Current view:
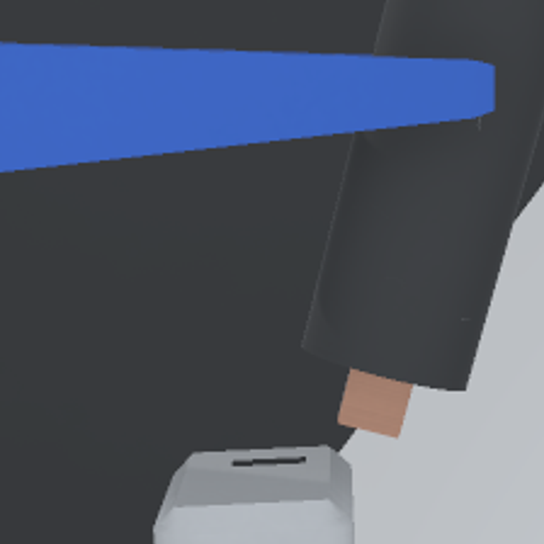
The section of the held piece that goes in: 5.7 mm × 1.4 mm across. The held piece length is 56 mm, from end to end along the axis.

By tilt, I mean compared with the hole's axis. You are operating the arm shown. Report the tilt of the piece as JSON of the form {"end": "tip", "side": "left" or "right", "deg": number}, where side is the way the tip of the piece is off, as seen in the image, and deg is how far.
{"end": "tip", "side": "left", "deg": 17}
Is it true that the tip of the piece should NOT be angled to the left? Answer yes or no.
yes
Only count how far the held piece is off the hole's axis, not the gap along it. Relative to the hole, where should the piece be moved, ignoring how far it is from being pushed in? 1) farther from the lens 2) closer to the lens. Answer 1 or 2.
2
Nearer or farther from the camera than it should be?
farther
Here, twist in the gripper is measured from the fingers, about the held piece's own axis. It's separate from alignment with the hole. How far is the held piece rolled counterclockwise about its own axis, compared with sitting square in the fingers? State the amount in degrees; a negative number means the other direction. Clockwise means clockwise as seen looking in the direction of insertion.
0
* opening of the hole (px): [268, 461]
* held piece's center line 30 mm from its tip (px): [460, 77]
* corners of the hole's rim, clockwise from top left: [232, 460], [306, 456], [305, 462], [231, 466]
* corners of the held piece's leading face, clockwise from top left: [336, 420], [397, 435], [398, 438], [337, 423]
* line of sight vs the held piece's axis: 80 degrees
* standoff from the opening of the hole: 1.3 mm
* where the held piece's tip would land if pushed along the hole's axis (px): [368, 444]
